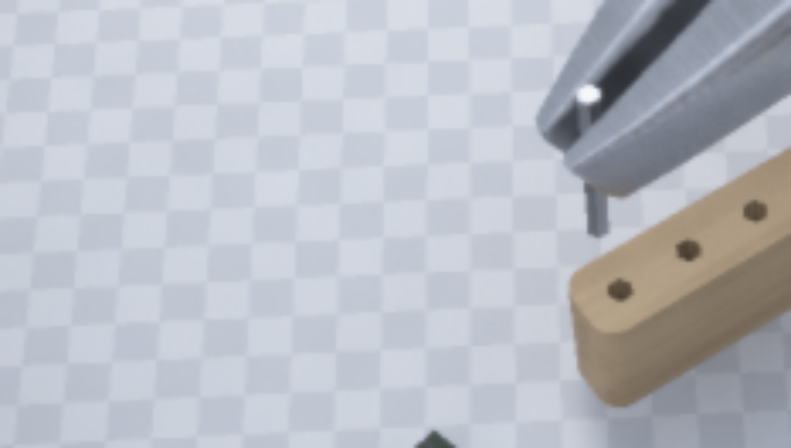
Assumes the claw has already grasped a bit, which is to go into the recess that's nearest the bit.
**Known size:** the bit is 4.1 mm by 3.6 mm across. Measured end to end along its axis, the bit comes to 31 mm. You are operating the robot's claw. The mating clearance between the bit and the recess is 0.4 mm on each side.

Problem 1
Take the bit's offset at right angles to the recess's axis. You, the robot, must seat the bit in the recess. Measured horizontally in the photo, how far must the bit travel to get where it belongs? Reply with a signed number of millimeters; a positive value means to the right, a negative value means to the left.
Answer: +2.9 mm
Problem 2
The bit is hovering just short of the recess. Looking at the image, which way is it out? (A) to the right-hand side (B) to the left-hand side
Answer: B
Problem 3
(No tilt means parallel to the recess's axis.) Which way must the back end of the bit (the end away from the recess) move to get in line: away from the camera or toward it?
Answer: Toward it
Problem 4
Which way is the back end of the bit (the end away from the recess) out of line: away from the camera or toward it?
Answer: Away from the camera
